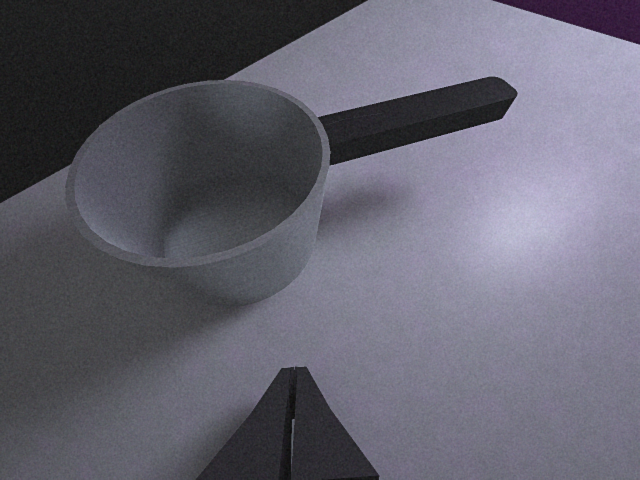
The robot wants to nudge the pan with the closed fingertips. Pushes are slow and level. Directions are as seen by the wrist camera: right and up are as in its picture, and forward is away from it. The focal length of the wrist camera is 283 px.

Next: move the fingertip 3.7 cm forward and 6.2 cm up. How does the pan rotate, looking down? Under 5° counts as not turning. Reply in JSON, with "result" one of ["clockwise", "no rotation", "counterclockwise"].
{"result": "counterclockwise"}

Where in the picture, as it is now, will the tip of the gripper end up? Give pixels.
[300, 244]

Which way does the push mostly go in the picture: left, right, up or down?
up

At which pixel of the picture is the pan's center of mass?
[241, 202]
